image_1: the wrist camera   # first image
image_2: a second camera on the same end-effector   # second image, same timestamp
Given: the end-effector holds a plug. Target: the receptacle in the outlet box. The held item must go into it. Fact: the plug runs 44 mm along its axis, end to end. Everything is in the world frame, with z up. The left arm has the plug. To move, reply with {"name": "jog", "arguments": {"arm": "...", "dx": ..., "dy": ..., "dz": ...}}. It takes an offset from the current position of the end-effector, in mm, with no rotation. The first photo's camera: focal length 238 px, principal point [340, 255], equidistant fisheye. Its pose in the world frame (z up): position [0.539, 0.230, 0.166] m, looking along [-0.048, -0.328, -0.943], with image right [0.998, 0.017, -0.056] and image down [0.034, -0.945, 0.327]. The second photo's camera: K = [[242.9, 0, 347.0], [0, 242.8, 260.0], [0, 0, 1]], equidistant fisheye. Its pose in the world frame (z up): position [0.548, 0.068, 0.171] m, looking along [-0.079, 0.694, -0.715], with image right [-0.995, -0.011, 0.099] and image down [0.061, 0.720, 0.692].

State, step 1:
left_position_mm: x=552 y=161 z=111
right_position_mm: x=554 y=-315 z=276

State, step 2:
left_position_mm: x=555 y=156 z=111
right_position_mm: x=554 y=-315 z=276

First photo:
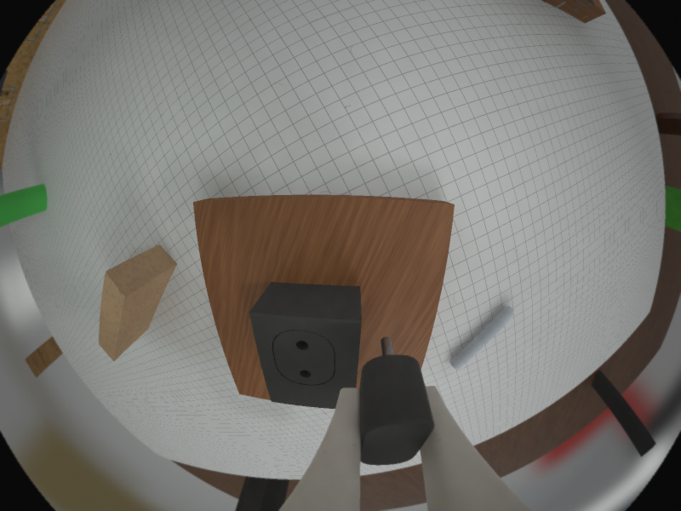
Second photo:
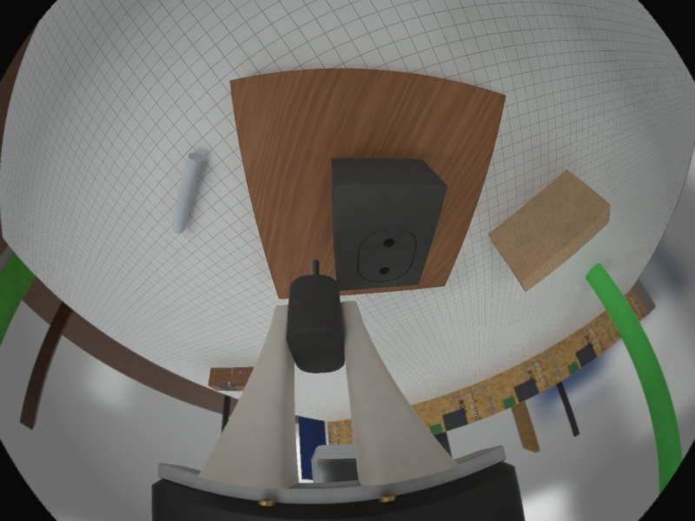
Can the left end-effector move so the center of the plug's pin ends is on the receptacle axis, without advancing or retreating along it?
{"name": "jog", "arguments": {"arm": "left", "dx": -36, "dy": -8, "dz": 0}}
